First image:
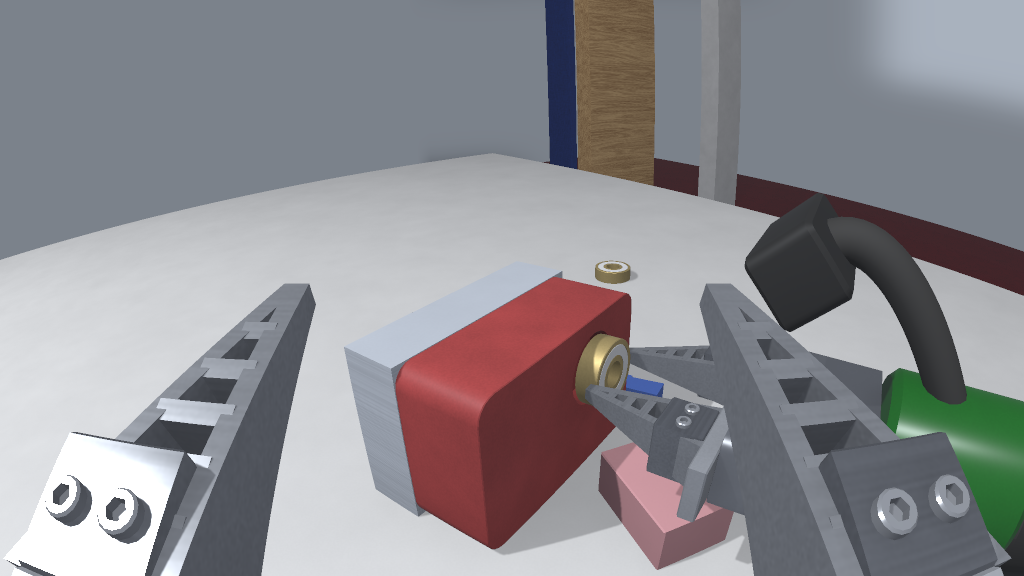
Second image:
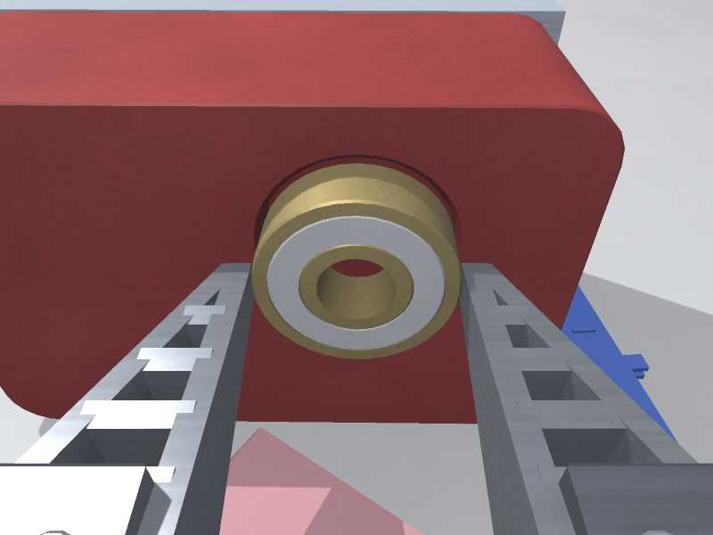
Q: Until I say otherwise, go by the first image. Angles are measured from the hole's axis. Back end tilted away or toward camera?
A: toward
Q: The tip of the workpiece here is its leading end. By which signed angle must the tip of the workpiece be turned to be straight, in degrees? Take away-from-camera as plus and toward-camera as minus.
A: -2°
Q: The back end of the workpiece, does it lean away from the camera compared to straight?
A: No
